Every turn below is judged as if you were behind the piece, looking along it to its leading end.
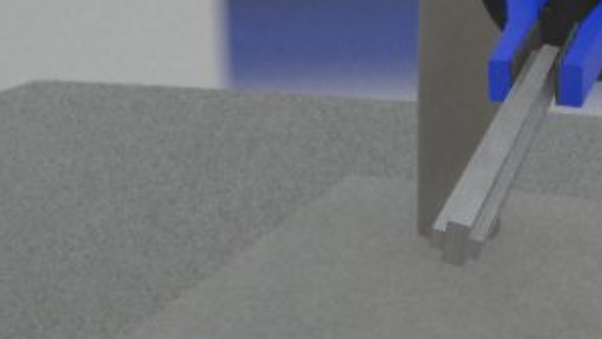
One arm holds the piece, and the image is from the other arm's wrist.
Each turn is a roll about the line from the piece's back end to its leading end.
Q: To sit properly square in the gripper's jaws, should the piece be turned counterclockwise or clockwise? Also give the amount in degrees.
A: Clockwise, 12°

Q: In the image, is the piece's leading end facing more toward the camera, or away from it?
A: Toward

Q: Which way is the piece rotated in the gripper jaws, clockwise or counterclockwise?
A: Counterclockwise
